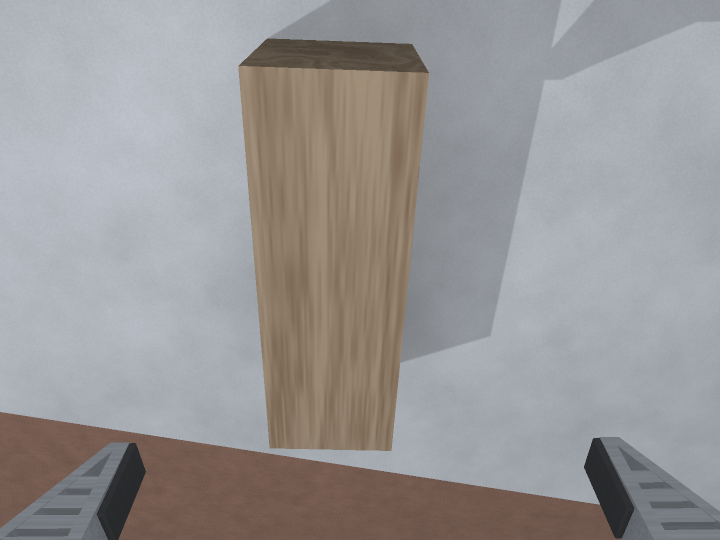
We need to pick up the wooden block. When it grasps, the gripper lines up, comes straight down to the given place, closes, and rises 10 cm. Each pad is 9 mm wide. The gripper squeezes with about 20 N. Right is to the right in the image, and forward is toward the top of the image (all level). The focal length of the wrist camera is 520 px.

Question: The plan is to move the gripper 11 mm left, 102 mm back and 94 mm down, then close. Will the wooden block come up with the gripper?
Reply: No
